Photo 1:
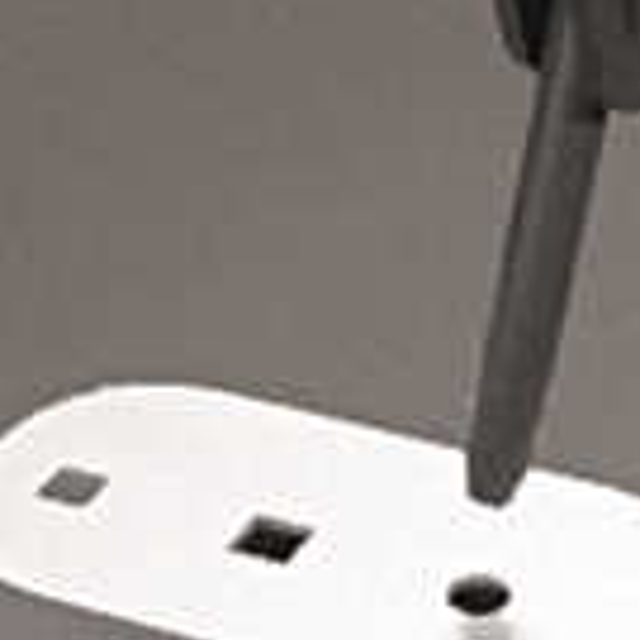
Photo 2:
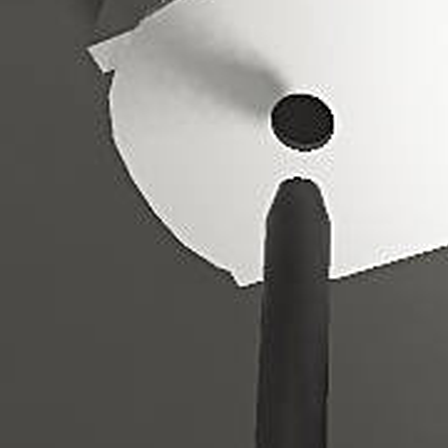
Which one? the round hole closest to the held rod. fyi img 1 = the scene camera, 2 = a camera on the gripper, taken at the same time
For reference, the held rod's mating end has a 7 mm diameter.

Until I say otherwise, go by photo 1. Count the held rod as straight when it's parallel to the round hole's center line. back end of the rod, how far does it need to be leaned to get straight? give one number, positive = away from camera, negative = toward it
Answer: -12°

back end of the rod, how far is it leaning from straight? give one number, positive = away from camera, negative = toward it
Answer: +12°

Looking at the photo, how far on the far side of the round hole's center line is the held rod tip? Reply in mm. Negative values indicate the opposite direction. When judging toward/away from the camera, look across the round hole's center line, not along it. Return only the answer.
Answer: 1.2

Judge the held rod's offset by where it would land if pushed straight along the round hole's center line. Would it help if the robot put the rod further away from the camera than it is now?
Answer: No

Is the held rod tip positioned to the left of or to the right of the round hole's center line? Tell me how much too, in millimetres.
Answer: 1.2 mm right

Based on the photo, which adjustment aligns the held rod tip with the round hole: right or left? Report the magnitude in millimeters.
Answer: 1.2 mm left
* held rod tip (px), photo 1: x=488, y=499
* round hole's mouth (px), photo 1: x=478, y=594
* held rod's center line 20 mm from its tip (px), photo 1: x=530, y=303
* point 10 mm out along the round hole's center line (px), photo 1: x=476, y=510
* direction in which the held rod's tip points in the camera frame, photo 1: [-0.20, 0.85, 0.49]
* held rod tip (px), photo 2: x=299, y=190
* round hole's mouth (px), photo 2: x=302, y=123
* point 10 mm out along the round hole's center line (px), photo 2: x=297, y=175
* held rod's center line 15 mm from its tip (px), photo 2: x=295, y=312
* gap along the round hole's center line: 10.3 mm
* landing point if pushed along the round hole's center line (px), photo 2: x=304, y=137
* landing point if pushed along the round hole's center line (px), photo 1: x=490, y=586
